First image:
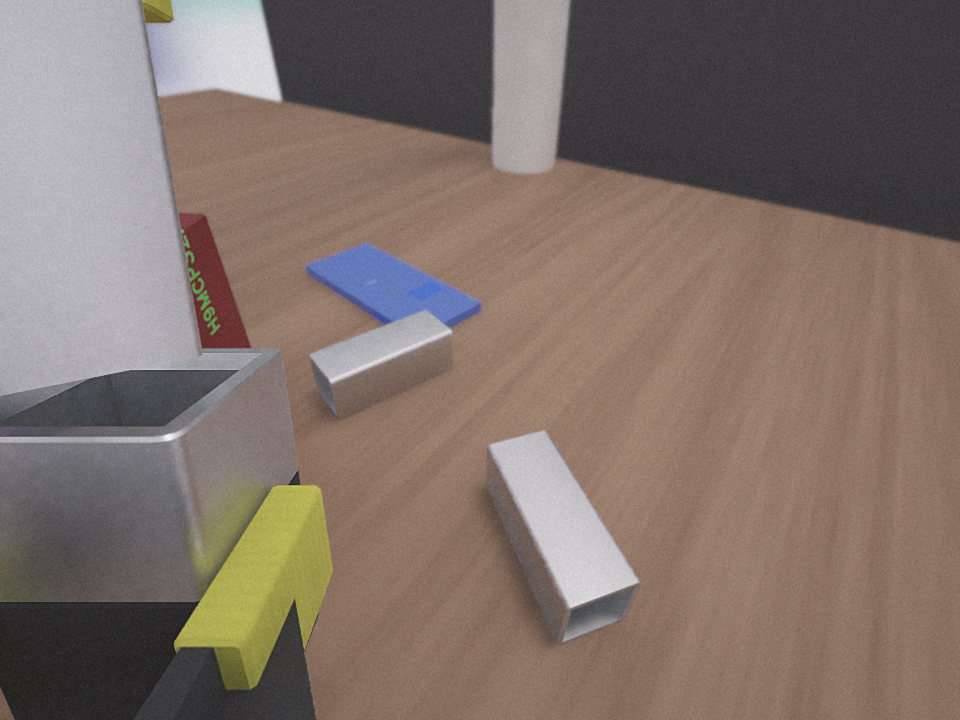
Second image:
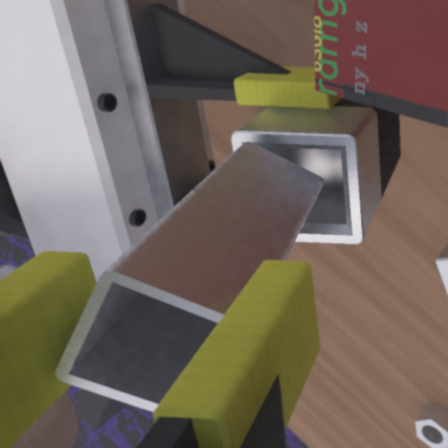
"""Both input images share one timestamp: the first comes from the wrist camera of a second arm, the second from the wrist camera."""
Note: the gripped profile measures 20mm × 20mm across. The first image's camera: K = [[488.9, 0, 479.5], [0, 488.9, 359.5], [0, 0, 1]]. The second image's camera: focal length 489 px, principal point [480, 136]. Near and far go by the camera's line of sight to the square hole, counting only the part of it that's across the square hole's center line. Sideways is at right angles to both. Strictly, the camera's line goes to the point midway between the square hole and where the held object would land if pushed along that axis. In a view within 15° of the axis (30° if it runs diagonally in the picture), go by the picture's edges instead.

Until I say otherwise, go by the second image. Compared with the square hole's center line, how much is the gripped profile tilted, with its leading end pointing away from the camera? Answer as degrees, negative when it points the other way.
6.9
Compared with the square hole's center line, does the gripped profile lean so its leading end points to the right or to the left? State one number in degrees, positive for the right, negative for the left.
-3.6
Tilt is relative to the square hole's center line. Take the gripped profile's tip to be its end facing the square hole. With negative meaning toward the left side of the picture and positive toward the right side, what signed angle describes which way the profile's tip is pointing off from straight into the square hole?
-3.6°
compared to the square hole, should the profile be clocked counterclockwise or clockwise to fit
counterclockwise
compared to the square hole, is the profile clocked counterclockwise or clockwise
clockwise
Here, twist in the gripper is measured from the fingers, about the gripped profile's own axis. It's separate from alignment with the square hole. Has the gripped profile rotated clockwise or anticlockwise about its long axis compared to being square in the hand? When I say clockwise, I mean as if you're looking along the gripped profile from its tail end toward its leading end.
clockwise
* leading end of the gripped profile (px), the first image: [74, 366]
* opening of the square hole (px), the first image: [126, 383]
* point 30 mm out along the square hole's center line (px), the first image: [61, 128]
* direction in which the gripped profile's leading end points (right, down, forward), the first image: [0.05, 0.98, 0.21]
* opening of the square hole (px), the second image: [299, 190]
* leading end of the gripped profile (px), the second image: [267, 193]
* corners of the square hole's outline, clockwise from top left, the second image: [251, 150], [338, 153], [344, 228], [262, 225]
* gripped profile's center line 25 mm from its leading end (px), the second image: [226, 251]
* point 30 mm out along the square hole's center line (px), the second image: [239, 265]
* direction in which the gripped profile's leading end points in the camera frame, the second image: [-0.10, -0.32, 0.94]
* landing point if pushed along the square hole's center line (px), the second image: [275, 185]
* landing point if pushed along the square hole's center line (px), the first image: [83, 400]
